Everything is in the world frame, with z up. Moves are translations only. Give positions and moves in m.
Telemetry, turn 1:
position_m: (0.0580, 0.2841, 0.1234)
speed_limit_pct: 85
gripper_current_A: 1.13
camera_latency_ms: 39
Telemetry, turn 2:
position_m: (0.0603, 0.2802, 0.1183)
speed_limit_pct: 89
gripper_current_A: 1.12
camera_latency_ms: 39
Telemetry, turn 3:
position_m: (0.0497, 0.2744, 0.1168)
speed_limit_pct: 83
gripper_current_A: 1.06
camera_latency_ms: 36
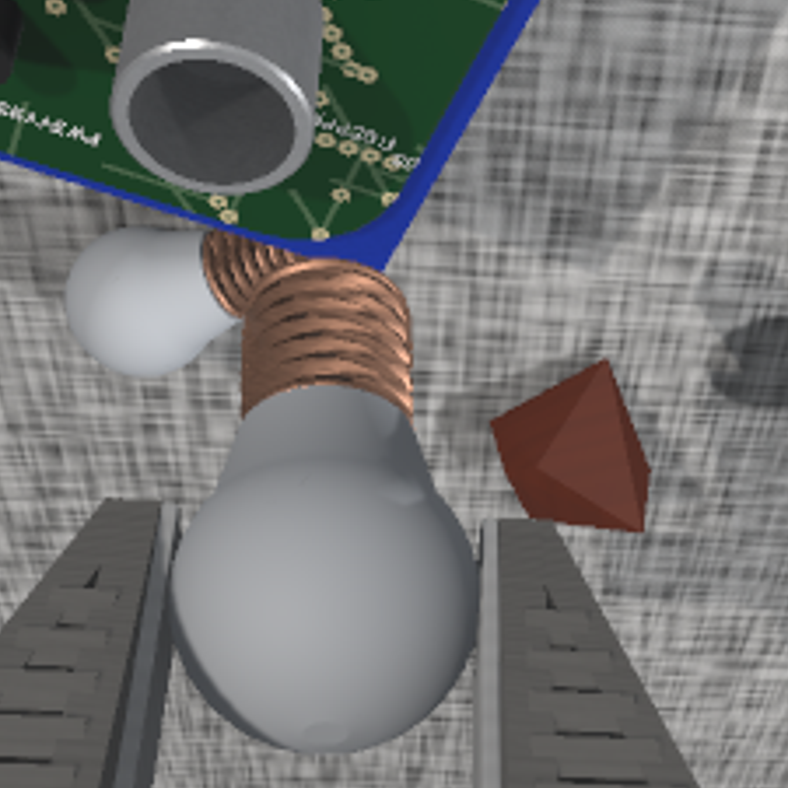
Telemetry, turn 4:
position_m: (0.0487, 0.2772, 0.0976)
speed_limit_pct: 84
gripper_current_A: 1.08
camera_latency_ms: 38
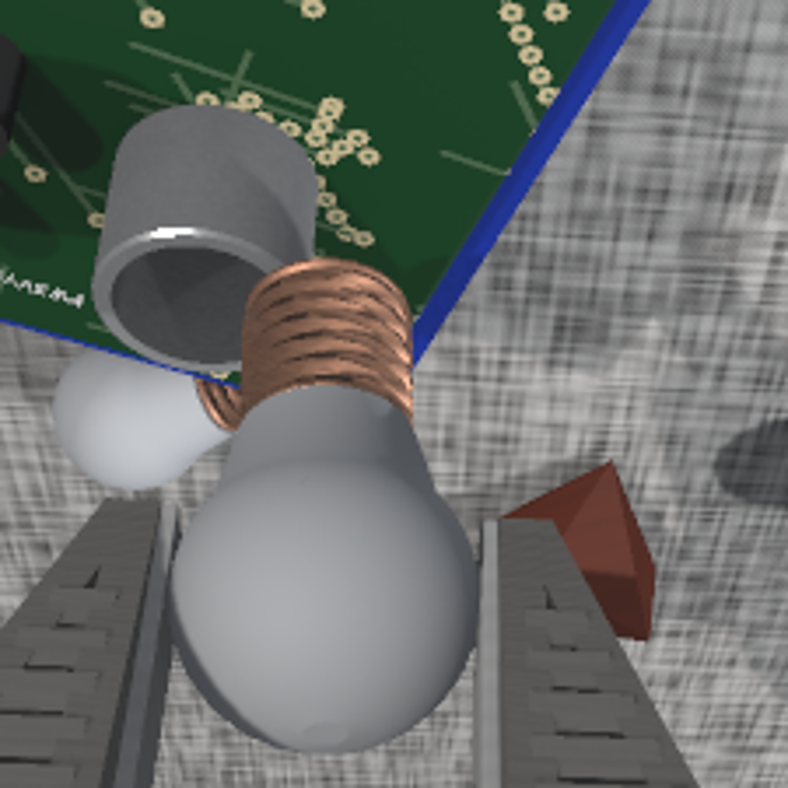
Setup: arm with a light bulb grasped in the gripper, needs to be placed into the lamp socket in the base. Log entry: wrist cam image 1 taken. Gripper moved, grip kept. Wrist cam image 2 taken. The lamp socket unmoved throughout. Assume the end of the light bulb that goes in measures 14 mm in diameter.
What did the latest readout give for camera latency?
38 ms
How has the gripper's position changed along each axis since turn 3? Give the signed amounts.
(-0.0010, 0.0028, -0.0192)
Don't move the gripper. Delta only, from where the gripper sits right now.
(0.0000, 0.0000, 0.0000)
